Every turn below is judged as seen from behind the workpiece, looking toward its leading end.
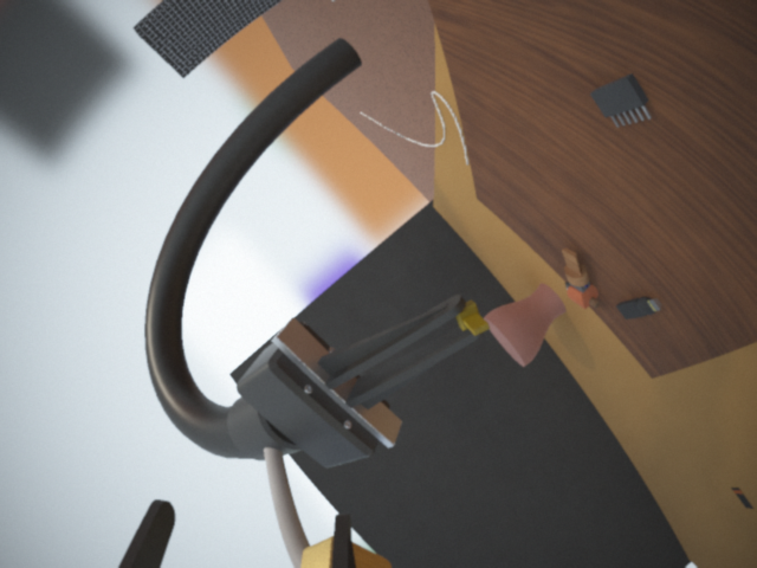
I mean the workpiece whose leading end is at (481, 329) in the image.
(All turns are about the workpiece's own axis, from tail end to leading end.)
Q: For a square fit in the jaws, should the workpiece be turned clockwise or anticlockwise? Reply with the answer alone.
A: Clockwise

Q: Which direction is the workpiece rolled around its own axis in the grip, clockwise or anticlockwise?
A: Anticlockwise
